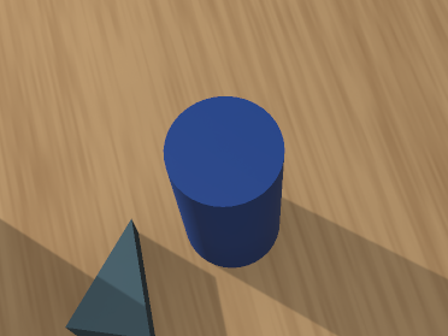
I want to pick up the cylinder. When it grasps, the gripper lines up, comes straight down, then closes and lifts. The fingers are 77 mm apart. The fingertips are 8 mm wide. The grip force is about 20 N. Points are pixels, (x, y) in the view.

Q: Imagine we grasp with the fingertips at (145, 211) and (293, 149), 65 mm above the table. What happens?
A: It's held firmly, and lifts cleanly.
